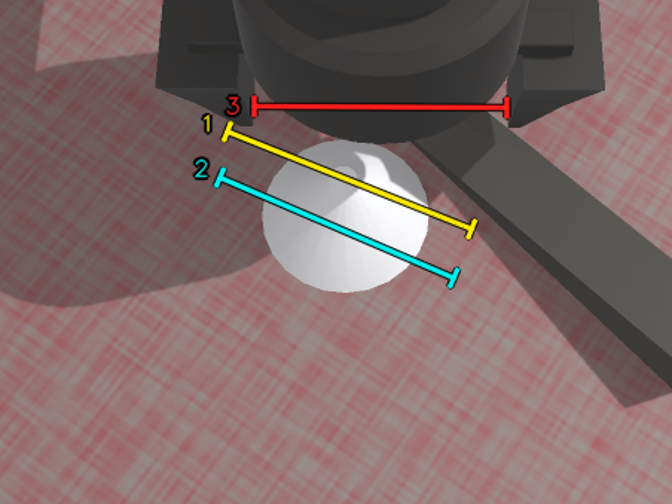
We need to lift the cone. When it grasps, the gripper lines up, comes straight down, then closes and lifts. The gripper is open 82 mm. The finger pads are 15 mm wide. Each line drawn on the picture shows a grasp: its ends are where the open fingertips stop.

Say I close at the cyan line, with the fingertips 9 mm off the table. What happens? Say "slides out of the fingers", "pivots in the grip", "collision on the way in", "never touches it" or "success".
slides out of the fingers
